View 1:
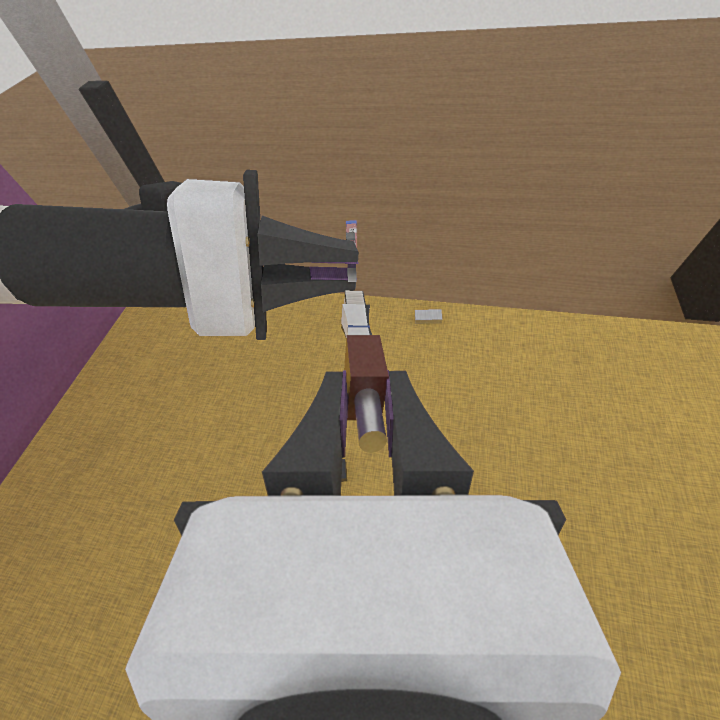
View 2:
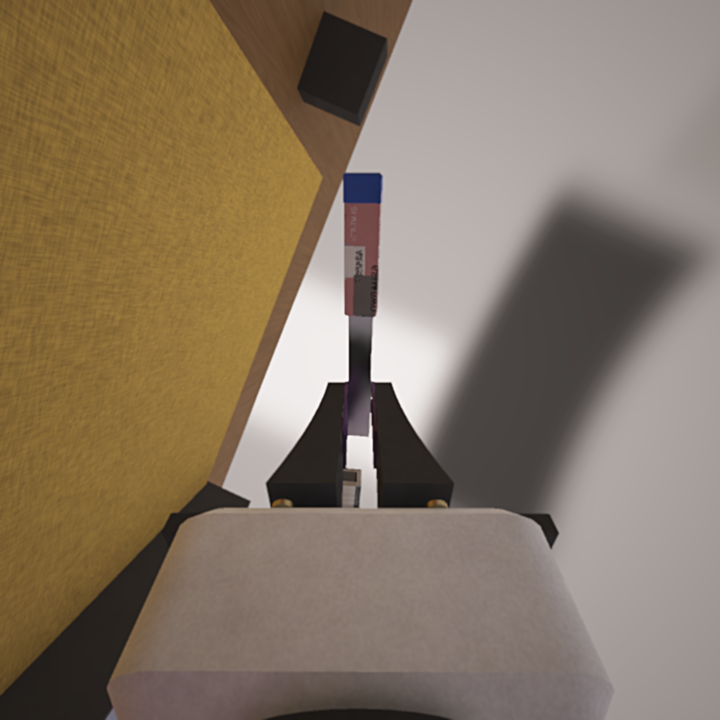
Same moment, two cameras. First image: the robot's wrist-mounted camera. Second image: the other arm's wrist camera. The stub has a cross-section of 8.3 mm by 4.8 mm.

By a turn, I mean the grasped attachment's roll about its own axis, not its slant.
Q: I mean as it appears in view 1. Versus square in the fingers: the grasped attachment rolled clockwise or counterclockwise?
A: Clockwise
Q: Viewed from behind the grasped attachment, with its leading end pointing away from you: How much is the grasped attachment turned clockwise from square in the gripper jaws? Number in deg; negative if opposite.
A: 6
